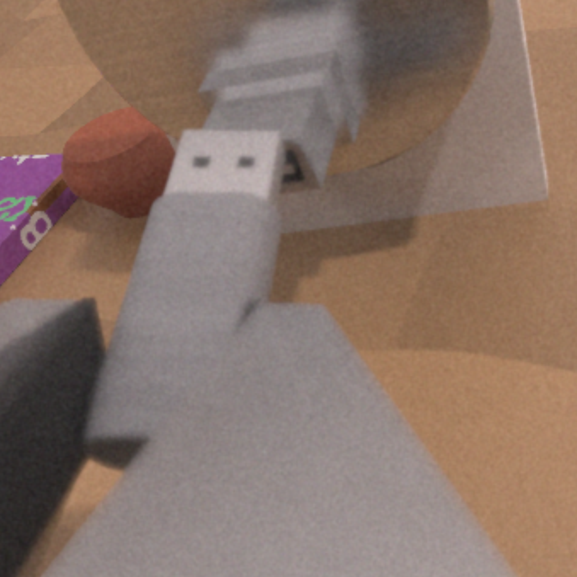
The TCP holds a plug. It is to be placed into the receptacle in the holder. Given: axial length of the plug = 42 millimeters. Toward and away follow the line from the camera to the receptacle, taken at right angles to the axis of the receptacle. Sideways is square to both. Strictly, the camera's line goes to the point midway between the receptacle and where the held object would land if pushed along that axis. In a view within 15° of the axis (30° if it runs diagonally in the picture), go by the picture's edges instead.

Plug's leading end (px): (235, 143)
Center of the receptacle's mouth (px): (255, 171)
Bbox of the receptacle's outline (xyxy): [204, 148, 306, 192]
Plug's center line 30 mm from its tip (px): (186, 346)
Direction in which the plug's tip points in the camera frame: [0.02, -0.79, 0.61]
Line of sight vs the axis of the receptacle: 39 degrees
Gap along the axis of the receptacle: 2.4 mm
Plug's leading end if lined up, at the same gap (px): (251, 182)
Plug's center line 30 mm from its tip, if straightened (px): (155, 315)
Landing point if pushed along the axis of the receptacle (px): (240, 132)
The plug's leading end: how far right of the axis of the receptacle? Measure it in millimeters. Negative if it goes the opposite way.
-3.7
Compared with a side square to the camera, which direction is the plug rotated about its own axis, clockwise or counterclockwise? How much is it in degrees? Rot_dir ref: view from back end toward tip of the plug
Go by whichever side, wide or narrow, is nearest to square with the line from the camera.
Counterclockwise, 20 degrees
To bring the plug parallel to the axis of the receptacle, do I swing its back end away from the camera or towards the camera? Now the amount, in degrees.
Towards, 6 degrees
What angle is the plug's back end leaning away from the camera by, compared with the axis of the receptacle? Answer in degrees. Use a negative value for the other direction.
6
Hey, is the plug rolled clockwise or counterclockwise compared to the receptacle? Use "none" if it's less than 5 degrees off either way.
Clockwise
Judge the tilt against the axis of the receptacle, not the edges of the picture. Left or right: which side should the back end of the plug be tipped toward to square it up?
Left
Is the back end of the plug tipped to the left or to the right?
right
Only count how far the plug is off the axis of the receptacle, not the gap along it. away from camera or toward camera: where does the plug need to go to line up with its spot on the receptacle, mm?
away from camera, 4.7 mm
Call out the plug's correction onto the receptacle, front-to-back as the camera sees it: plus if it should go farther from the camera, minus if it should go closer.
+4.7 mm
